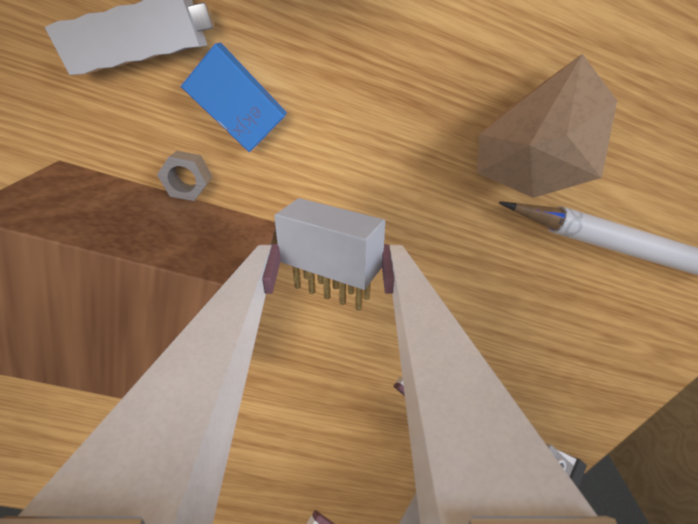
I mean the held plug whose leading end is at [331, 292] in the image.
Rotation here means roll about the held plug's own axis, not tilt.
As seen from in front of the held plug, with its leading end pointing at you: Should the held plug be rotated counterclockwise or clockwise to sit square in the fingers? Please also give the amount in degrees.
27.9 degrees clockwise
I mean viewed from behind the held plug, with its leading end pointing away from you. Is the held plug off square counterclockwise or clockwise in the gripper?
clockwise
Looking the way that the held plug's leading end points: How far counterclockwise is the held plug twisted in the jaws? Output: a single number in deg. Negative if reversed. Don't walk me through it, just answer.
-27.9
